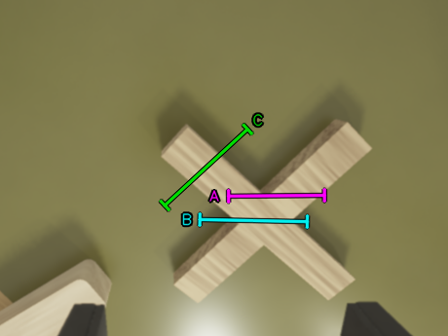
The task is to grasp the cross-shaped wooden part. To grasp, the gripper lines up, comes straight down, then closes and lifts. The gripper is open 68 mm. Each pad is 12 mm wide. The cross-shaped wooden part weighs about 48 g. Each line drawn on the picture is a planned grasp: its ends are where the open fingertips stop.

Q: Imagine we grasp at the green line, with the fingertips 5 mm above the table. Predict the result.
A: It's held firmly, and lifts cleanly.
